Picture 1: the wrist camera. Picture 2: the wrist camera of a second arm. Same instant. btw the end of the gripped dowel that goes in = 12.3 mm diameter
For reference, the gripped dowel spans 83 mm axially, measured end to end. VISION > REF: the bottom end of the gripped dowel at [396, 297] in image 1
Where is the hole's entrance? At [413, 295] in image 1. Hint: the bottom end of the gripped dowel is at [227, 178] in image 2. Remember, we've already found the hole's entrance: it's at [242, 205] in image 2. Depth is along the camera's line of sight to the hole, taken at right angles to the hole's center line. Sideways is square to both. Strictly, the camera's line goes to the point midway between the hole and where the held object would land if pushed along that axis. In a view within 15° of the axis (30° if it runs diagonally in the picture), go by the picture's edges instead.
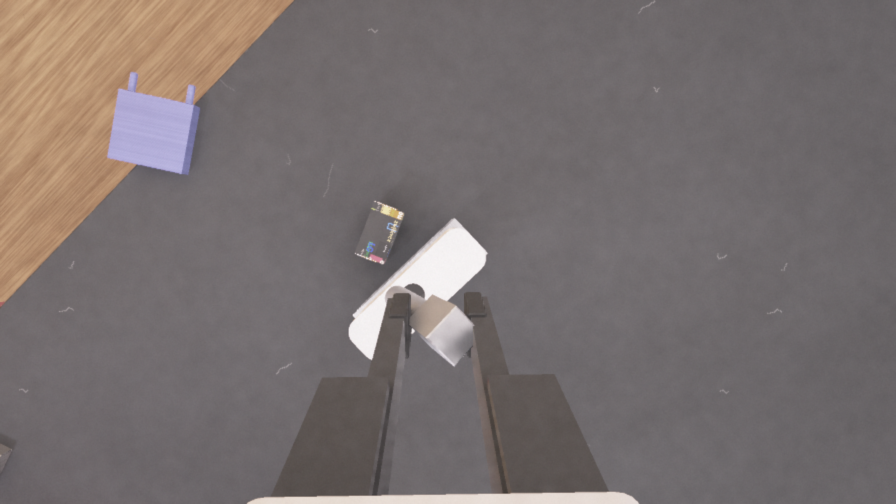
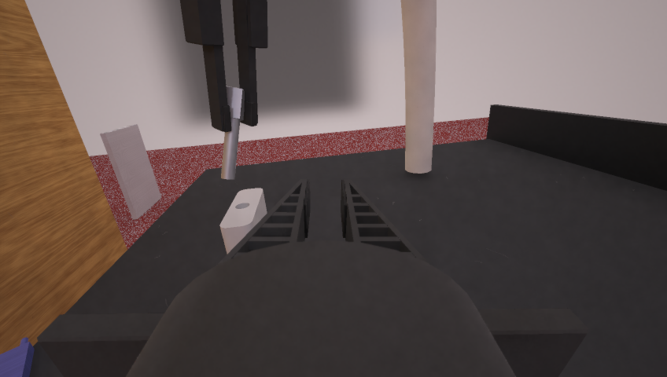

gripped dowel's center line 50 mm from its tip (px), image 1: [426, 317]
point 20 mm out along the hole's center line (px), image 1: [411, 301]
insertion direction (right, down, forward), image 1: [0.00, -0.07, 1.00]
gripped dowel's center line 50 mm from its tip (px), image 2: [232, 125]
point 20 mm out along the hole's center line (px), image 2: [238, 187]
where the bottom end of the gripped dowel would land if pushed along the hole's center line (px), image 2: [234, 207]
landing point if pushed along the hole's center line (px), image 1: [401, 289]
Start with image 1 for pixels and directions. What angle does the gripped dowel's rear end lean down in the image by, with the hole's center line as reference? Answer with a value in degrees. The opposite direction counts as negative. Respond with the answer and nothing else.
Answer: 0.8
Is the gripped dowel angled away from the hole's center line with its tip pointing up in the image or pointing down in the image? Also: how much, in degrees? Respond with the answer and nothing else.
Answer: up, 0.8°
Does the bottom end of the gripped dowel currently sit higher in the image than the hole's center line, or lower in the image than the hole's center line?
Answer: higher
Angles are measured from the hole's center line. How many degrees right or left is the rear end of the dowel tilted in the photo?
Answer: 18.7° right.
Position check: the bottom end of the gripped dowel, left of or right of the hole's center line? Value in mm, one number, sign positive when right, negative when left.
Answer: -6.8
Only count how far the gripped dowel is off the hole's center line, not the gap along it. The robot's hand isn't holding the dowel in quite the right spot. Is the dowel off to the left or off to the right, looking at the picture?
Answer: It's off to the left.
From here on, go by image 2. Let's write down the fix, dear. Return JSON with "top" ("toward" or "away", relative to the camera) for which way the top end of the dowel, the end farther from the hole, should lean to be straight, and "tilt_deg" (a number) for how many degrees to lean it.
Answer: {"top": "toward", "tilt_deg": 9.0}
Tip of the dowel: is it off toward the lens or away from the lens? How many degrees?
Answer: Toward the lens, 9.0°
